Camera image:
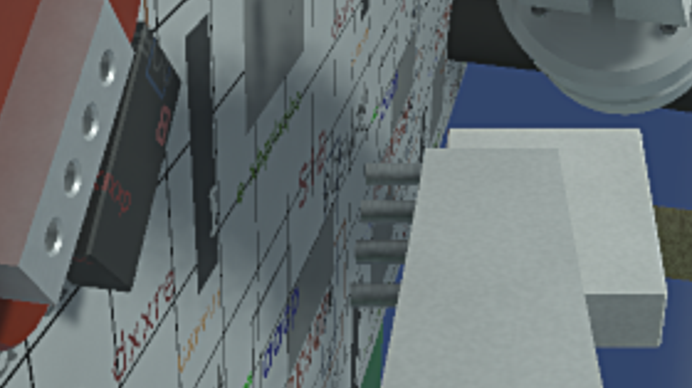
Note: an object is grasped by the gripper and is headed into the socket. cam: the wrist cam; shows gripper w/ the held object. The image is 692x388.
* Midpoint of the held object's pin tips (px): (359, 231)
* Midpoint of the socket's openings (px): (81, 149)
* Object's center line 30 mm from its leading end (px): (589, 231)
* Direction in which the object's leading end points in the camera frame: [-1.00, 0.00, 0.00]
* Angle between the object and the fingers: 90.0°
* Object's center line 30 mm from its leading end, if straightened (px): (588, 260)
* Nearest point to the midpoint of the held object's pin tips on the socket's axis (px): (355, 184)
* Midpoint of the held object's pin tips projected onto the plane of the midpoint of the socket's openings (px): (99, 197)

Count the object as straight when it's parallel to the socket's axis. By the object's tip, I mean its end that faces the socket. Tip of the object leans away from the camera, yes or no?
No

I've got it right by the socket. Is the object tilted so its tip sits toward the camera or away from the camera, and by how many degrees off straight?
Tip toward the camera, 2.8°

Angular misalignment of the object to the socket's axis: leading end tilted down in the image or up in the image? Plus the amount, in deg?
Down, 7.3°

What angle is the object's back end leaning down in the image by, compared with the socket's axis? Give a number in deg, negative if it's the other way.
-7.3

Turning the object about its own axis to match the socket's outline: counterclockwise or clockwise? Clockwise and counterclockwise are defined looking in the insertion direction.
Counterclockwise

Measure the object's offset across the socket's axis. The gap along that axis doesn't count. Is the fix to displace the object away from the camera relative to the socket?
No

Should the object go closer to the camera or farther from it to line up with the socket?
Closer
